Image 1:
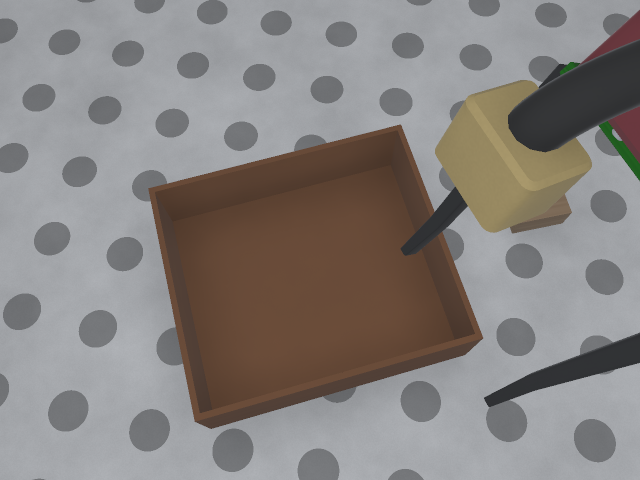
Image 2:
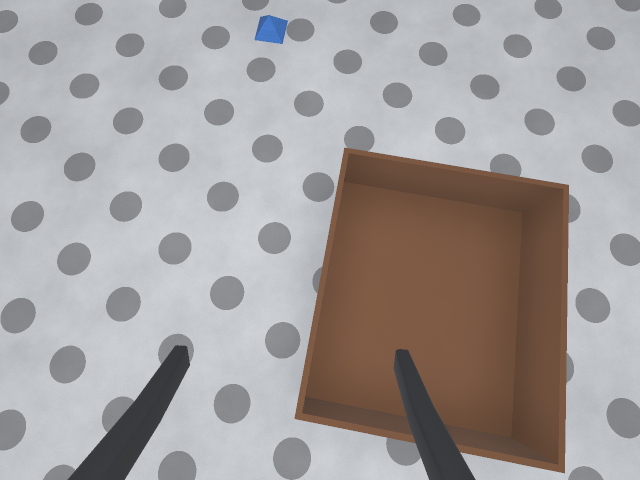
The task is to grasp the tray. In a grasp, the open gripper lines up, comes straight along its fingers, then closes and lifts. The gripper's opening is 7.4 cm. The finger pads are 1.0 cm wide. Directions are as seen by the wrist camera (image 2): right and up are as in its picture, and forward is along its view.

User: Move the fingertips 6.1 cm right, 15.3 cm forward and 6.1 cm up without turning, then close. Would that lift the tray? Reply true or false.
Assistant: false

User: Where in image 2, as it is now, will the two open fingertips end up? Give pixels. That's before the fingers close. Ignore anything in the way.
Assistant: (336, 215) and (429, 217)

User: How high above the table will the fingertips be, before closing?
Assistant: 2.4 cm
